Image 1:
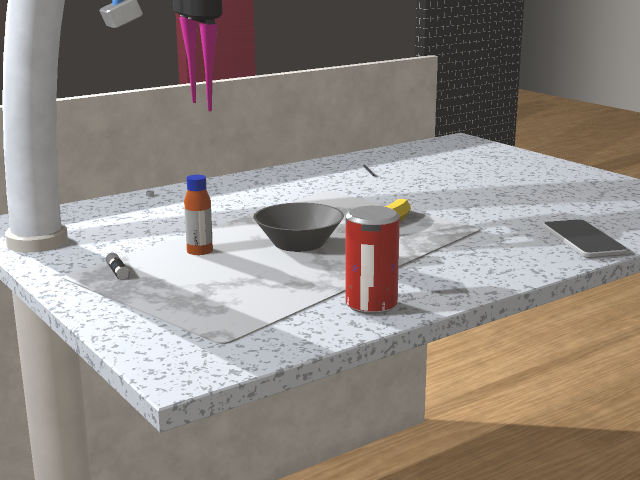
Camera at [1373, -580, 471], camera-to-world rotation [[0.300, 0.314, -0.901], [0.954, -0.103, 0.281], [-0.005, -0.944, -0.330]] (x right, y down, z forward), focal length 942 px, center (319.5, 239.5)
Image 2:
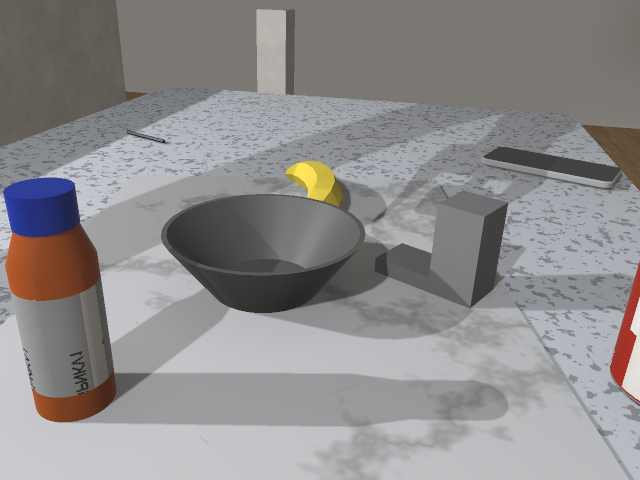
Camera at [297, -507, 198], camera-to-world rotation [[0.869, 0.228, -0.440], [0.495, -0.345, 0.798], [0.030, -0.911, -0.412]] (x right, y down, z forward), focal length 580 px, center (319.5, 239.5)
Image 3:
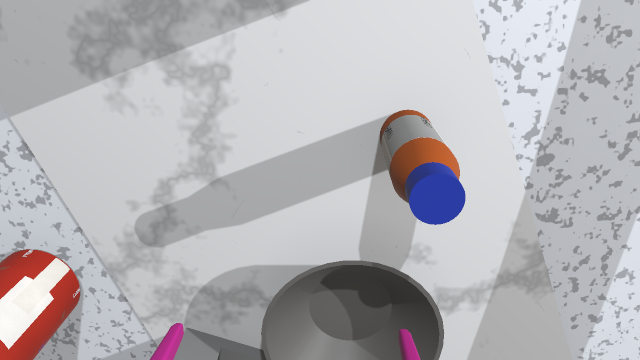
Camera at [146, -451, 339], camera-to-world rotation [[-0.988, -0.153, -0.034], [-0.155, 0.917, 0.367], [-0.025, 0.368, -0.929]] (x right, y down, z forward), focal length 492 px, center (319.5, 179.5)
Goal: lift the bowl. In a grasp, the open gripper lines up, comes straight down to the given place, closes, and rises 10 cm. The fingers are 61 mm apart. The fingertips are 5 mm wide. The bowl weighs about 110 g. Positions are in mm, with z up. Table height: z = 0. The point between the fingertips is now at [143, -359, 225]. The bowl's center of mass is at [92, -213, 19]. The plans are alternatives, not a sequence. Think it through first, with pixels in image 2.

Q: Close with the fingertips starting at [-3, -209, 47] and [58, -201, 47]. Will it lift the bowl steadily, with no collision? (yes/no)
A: Open fingertips: [162, 194] and [234, 207]
Their height above the table: 47 mm
Way in: clear.
Between the pads: nothing. They close 3 mm short of it.
Answer: no

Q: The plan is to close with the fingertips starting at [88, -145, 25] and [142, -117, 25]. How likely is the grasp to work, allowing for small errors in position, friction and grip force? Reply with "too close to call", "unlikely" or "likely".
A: Open fingertips: [310, 220] and [388, 224]
Their height above the table: 25 mm
Way in: a finger hits the bowl at [307, 198].
Answer: unlikely
